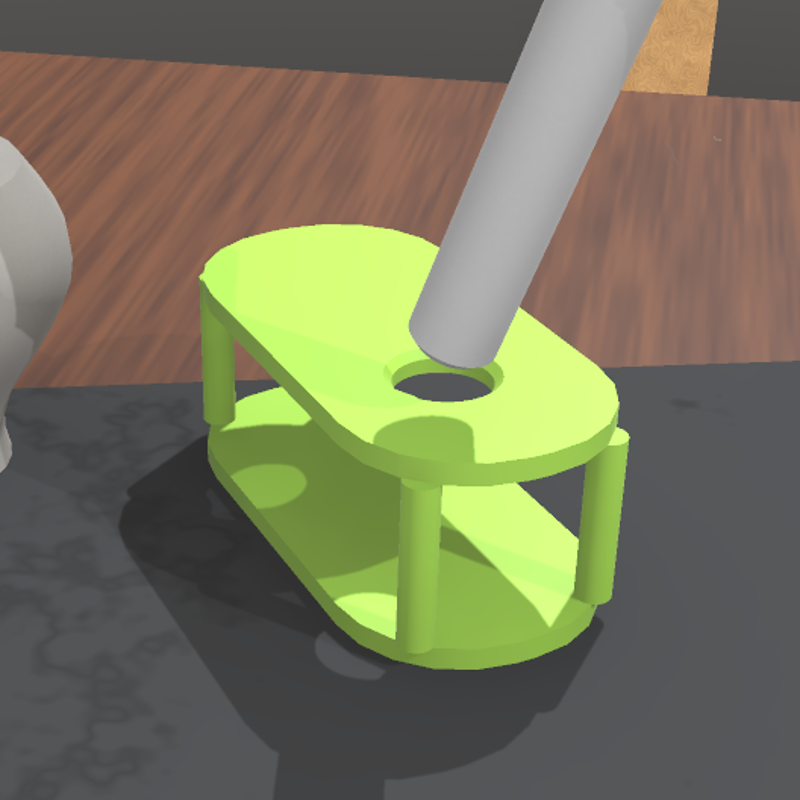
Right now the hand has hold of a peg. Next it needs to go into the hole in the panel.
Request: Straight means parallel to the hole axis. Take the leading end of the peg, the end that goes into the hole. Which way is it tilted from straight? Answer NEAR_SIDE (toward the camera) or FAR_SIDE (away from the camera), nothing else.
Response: FAR_SIDE
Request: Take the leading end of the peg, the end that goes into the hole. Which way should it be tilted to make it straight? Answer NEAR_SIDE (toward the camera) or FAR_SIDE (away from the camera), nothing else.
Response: NEAR_SIDE
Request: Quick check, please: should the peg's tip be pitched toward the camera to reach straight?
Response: Yes
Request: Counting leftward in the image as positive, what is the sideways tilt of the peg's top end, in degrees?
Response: -17.8°
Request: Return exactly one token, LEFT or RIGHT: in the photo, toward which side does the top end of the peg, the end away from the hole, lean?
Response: RIGHT
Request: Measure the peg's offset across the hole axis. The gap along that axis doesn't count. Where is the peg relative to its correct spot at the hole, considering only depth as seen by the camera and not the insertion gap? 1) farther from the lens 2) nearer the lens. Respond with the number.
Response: 2
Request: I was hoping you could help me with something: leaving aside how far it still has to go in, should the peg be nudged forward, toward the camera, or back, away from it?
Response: back
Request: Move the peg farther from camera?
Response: Yes
